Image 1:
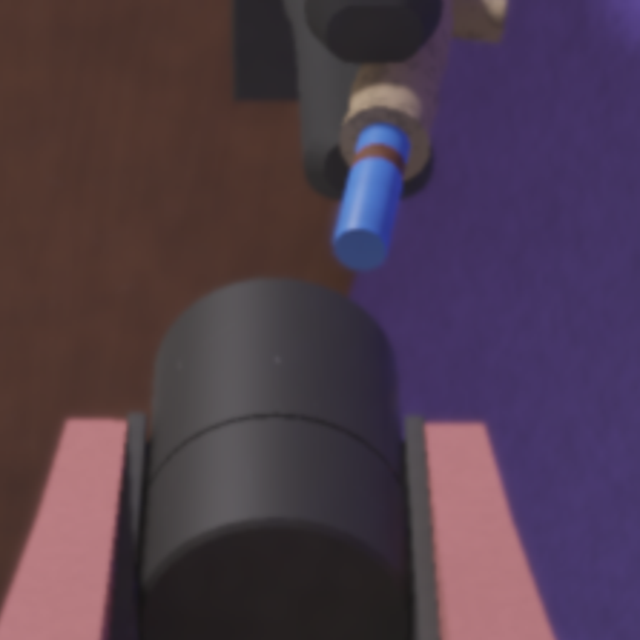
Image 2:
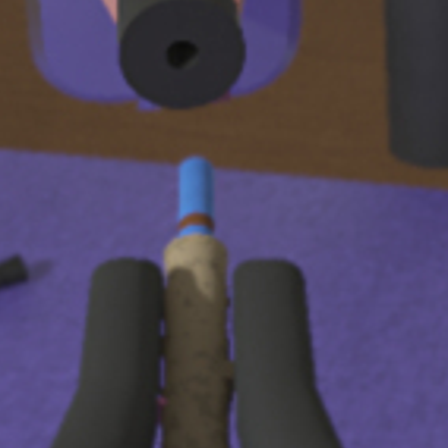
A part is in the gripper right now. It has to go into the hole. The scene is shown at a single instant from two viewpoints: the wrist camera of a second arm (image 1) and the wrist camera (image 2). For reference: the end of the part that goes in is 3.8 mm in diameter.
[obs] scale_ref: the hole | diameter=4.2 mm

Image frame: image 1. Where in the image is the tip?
(360, 249)
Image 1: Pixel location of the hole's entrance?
(276, 380)
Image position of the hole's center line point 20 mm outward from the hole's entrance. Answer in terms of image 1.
(277, 216)
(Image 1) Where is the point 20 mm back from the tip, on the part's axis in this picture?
(396, 94)
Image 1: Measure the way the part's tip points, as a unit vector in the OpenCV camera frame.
[-0.12, 0.70, -0.71]
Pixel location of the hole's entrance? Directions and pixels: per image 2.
(182, 55)
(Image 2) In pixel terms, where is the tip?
(196, 170)
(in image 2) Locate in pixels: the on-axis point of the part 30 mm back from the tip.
(195, 386)
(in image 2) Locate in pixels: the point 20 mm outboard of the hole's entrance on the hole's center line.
(193, 142)
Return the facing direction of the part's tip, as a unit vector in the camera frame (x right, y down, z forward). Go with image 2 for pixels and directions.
[0.02, -0.70, 0.71]
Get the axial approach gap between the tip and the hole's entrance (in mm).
16.7 mm
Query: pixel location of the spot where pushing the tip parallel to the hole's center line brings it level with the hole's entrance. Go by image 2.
(187, 95)
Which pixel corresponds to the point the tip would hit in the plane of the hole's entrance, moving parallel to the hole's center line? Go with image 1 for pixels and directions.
(366, 388)
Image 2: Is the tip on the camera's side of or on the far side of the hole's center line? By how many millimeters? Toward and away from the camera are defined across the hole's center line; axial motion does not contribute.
Far side, 5.8 mm
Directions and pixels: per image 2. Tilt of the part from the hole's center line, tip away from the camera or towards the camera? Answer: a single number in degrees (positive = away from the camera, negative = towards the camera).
-9
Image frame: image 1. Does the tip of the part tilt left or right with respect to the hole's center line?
Left
